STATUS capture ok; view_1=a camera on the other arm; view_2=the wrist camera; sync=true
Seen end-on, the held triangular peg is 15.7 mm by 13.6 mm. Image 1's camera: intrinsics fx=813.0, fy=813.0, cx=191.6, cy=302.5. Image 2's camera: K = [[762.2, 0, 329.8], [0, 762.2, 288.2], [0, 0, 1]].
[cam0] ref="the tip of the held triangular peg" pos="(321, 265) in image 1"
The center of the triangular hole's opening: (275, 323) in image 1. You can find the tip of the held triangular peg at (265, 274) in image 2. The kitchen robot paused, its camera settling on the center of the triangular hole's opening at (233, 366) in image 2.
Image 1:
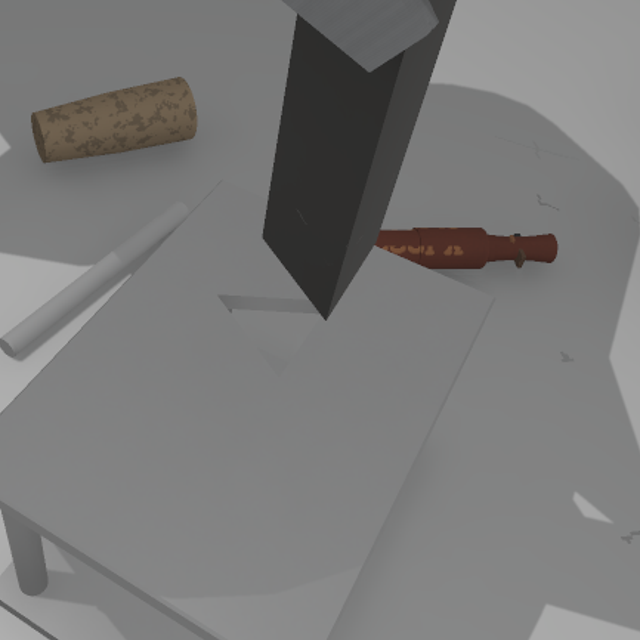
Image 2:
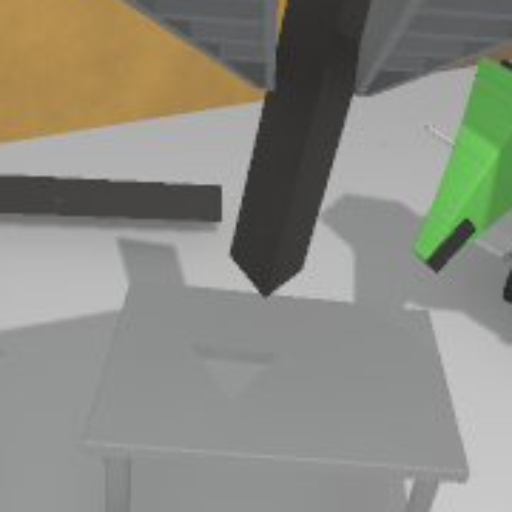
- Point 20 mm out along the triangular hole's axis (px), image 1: (294, 230)
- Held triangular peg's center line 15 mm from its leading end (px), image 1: (341, 187)
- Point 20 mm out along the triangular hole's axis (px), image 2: (242, 289)
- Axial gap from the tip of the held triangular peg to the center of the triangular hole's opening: 2.0 cm
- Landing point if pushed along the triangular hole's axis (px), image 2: (255, 349)
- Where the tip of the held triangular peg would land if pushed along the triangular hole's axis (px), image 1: (297, 358)

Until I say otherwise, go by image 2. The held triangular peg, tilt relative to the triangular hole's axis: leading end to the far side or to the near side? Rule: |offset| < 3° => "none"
none

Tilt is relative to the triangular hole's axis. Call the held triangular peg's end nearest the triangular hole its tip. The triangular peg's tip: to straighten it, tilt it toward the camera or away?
Away, by 2°.

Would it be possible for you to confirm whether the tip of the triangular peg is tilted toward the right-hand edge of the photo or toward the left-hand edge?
It is tilted toward the left-hand edge.

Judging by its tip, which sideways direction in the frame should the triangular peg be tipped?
Right

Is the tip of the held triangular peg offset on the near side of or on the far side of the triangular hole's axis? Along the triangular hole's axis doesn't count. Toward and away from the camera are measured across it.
Far side

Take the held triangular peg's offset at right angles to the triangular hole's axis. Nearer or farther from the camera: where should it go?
nearer

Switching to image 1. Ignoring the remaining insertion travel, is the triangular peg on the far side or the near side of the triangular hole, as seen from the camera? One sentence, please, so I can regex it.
It is on the near side.

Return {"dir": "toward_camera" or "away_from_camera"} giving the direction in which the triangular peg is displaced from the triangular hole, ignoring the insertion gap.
{"dir": "toward_camera"}
